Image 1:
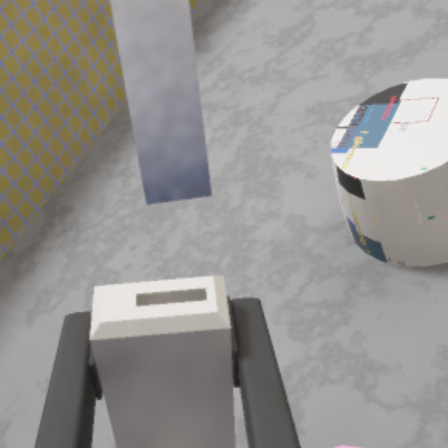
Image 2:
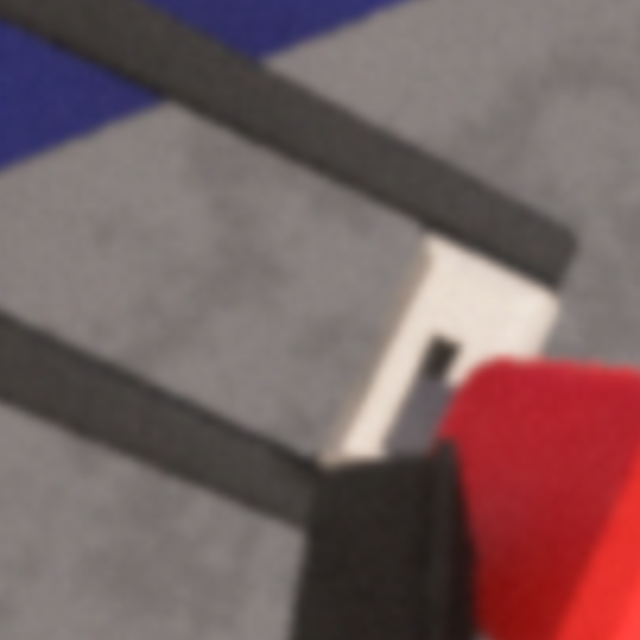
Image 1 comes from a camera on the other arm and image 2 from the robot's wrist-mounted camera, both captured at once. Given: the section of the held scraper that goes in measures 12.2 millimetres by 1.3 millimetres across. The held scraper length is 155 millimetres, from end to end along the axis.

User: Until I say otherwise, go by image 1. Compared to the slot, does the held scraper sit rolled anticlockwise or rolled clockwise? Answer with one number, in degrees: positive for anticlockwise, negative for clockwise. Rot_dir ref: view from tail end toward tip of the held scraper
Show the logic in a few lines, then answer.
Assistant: Across its tip, its midline runs from (146, 204) to (211, 195)
Matched to the slot, that would run from (146, 203) to (211, 195)
So it's rolled about 1° anticlockwise
=> 1

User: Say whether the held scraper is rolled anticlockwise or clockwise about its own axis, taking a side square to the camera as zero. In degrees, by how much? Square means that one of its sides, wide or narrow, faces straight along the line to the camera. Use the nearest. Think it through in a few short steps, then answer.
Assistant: Across its tip, its midline runs from (146, 204) to (211, 195)
Square to the camera, that would run from (146, 204) to (211, 194)
So it's rolled about 2° clockwise
=> 2° clockwise

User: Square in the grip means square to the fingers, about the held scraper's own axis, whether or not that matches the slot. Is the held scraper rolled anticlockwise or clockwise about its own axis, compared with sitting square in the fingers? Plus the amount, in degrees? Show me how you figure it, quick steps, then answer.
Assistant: Across its tip, its midline runs from (146, 204) to (211, 195)
Square in the fingers, that would run from (150, 211) to (206, 188)
So it's rolled about 30° clockwise
=> 30° clockwise

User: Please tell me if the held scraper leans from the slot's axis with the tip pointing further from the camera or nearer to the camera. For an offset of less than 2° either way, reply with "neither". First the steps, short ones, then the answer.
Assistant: If it were straight, the held scraper would be seen about 53° from end-on
It's seen about 64° from end-on
Its tail end leans 64 - 53 = 11° further from the camera, so its tip points nearer to the camera
=> nearer
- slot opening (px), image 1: (171, 297)
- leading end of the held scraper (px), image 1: (179, 199)
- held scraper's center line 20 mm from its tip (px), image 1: (163, 94)
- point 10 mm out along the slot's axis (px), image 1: (167, 260)
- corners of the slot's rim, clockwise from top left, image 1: (136, 293), (206, 287), (207, 300), (136, 306)
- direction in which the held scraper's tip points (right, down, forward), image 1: [0.12, 0.87, 0.48]
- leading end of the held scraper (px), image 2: (396, 431)
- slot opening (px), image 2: (420, 396)
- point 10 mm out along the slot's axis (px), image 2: (412, 396)
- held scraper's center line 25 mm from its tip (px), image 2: (421, 443)
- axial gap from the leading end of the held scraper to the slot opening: 23.7 mm
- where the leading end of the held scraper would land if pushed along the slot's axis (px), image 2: (416, 429)
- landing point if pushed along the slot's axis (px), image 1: (188, 291)

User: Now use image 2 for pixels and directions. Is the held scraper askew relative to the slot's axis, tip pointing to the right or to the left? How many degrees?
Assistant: 10° left

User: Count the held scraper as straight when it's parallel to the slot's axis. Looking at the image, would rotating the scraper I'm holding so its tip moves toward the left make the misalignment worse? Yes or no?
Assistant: Yes
